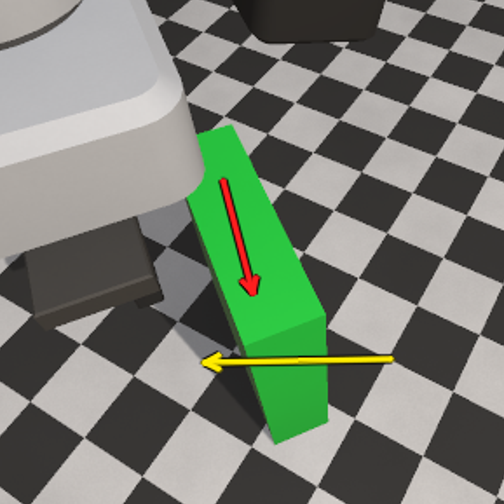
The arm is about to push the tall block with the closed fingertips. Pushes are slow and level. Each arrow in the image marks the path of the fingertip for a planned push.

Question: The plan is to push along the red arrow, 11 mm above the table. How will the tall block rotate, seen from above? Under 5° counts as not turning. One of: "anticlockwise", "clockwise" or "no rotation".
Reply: no rotation
